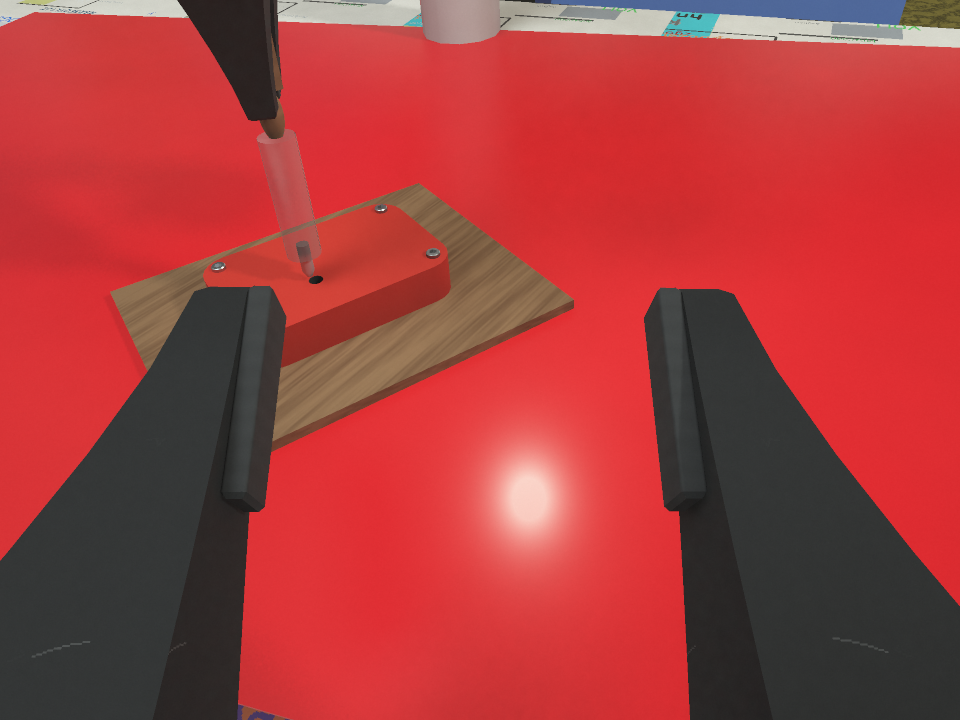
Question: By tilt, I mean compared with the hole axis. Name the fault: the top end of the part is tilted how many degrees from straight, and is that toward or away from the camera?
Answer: 2 degrees away from the camera
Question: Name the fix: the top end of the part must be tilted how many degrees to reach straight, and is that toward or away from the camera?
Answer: 2 degrees toward the camera
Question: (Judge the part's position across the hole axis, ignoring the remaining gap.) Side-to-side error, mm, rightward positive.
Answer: -1.4 mm
